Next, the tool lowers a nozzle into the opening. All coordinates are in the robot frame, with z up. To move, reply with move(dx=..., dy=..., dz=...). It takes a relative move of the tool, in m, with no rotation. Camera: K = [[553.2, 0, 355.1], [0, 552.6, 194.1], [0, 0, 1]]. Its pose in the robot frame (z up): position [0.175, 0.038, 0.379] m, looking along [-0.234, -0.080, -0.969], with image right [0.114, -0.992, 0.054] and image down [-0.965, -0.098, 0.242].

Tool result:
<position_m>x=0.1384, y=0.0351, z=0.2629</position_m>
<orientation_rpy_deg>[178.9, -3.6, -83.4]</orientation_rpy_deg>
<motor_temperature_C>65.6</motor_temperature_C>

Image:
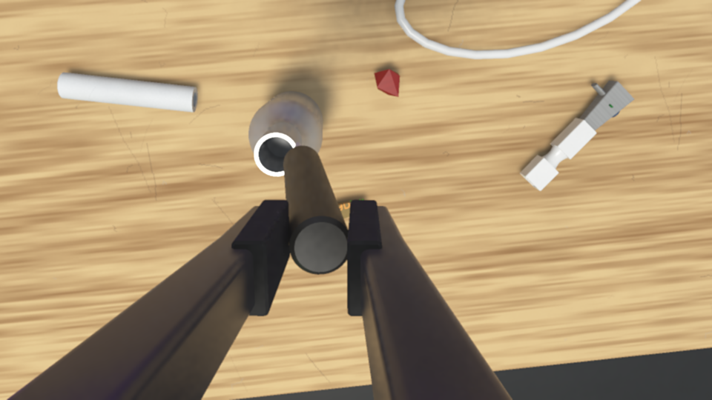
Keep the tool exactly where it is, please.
move(dx=0.0000, dy=0.0000, dz=0.0000)

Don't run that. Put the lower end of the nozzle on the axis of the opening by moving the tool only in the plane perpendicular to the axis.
move(dx=-0.0068, dy=0.0088, dz=0.0000)

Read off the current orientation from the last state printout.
[178.9, -3.6, -83.4]
